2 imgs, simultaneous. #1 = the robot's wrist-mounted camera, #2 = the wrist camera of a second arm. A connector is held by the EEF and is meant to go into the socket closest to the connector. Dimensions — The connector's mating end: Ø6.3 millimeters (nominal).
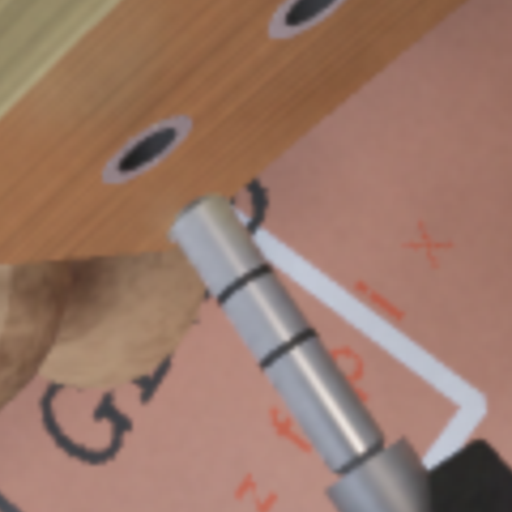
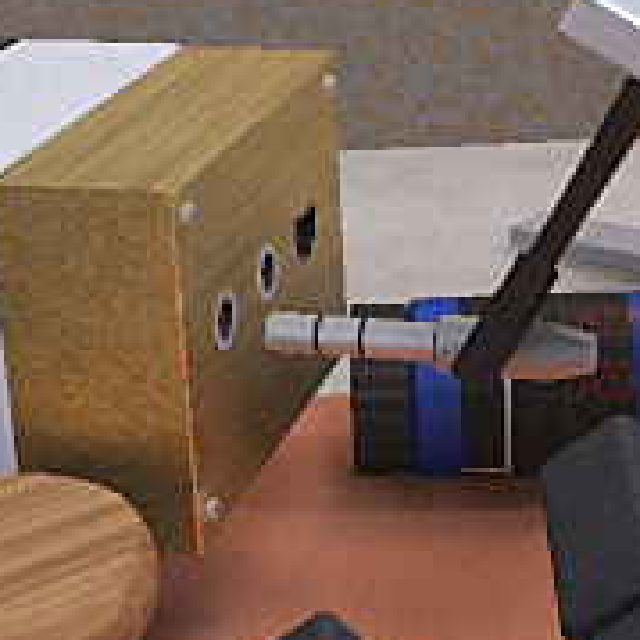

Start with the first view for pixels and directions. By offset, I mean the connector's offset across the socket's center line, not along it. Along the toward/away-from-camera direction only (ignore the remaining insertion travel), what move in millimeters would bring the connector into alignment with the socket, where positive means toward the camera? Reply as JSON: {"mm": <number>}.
{"mm": 1}
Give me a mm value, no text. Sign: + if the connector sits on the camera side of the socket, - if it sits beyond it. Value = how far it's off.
-1
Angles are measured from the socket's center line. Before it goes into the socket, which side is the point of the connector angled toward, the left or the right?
It's angled toward the right.
